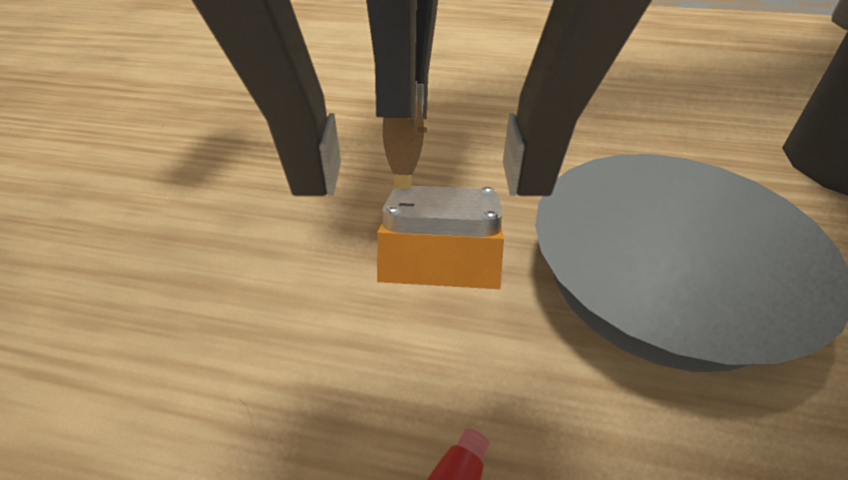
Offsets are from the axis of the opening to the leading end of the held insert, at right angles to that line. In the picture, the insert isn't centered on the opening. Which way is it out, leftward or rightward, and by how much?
Leftward, 1.9 mm
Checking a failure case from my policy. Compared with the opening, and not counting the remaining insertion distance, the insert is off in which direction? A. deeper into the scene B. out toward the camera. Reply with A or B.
A
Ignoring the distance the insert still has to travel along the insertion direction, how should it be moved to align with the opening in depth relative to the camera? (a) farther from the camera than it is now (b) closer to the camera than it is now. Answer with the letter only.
b
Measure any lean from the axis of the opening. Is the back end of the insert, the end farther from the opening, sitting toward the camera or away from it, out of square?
Away from it
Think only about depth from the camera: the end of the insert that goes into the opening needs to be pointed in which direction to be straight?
Away from the camera
